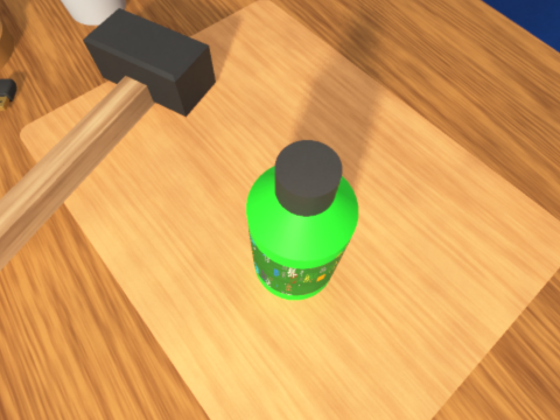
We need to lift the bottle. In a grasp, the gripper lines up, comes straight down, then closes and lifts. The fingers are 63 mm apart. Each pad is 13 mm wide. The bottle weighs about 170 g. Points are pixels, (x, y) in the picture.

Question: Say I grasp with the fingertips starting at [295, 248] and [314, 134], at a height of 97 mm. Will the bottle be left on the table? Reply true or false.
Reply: false
